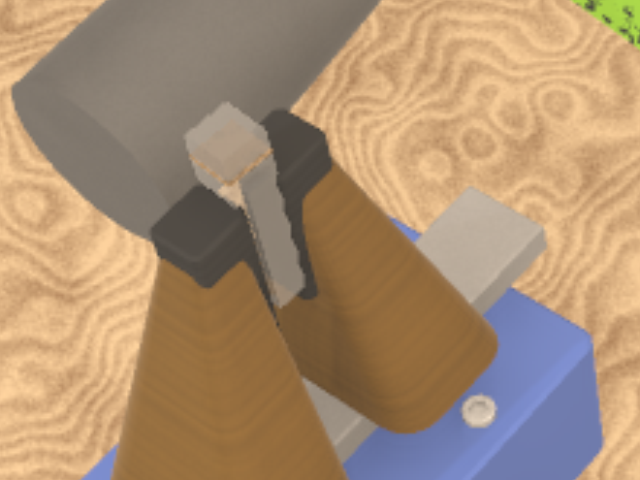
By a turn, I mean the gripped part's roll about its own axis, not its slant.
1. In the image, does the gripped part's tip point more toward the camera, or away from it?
toward

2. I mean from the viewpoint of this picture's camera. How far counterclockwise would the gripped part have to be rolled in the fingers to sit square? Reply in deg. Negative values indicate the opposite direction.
+5.4

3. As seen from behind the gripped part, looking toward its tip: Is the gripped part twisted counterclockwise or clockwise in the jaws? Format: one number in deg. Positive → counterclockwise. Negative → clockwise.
+5.4
